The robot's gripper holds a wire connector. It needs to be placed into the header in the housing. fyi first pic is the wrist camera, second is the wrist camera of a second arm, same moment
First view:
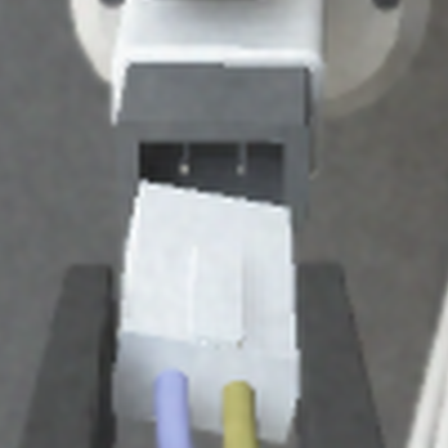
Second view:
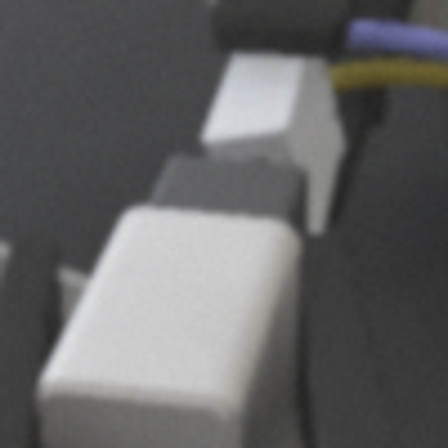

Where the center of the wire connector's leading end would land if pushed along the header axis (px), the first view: [212, 177]

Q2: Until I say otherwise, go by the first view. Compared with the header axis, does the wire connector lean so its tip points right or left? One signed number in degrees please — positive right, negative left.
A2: -2.7

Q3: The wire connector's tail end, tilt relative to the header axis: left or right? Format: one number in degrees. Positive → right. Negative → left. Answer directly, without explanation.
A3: 2.7
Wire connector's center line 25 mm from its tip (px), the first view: [205, 368]
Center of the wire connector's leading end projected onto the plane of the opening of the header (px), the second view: [240, 250]
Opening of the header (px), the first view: [212, 177]
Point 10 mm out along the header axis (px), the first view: [206, 230]

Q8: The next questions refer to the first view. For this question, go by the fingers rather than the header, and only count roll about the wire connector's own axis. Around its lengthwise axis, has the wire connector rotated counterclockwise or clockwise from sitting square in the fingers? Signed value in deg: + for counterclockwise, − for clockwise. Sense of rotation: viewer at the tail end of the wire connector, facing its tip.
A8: -12.7

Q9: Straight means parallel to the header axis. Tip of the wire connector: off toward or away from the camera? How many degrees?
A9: Away, 3.9°

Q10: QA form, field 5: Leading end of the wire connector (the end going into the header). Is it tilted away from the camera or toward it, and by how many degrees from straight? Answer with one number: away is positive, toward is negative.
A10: 3.9°
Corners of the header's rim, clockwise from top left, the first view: [137, 140], [285, 142], [285, 213], [141, 211]
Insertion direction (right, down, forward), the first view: [0.03, -0.58, 0.81]

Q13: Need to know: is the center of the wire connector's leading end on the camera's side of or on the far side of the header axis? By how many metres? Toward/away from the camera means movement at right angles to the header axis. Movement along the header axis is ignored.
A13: 0.0000 m
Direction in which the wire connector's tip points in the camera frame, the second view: [-0.15, 0.46, -0.88]
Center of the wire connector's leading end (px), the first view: [206, 229]
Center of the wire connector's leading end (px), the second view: [259, 201]
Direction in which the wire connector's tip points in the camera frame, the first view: [-0.02, -0.53, 0.85]
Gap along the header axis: 0.0099 m
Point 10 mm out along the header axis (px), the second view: [259, 200]
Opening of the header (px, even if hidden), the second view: [239, 250]

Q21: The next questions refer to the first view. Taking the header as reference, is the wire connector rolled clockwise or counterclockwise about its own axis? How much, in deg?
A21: Clockwise, 12.7°

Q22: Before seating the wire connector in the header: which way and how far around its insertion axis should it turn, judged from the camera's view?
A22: counterclockwise 12.7°
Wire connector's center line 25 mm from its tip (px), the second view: [288, 102]
